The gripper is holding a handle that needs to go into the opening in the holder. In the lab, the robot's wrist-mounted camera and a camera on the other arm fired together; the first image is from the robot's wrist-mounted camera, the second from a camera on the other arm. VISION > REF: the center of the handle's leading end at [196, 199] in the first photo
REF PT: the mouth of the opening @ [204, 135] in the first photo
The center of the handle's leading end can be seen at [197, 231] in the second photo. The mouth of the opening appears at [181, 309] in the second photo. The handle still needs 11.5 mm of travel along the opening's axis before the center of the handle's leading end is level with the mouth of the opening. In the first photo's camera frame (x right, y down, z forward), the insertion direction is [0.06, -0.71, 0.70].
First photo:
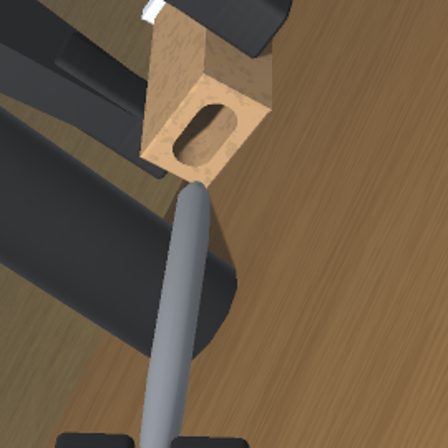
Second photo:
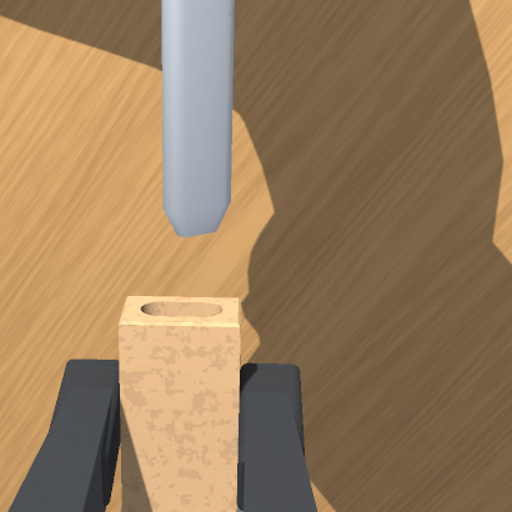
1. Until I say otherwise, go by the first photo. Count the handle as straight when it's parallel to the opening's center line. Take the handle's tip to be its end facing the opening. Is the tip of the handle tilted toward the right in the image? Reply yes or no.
yes
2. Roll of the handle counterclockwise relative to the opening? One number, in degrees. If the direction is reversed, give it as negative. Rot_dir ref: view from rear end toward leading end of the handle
32
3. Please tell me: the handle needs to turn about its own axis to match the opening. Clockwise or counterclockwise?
Clockwise
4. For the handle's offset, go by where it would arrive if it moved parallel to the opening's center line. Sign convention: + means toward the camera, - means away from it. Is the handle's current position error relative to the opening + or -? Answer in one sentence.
The error is -.
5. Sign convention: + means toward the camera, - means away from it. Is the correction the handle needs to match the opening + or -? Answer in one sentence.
The correction is +.
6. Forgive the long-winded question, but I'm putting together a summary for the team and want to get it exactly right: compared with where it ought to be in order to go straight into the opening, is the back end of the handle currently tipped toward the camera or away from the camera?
Toward
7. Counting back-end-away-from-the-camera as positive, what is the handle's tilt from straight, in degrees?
-2 degrees
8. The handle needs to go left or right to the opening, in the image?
Right
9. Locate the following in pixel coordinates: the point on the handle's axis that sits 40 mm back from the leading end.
[163, 407]
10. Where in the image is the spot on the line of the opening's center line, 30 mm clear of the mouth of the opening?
[196, 279]
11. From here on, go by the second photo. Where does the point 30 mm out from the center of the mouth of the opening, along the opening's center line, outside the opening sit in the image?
[181, 101]
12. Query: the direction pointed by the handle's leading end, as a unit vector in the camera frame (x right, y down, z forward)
[0.00, 0.91, 0.40]
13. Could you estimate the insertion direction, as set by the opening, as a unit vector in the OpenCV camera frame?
[0.00, 0.94, 0.34]
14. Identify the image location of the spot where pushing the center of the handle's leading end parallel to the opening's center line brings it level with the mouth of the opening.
[196, 308]
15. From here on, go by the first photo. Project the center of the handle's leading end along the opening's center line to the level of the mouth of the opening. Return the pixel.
[199, 147]
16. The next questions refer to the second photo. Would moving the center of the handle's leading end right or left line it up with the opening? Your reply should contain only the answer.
Left
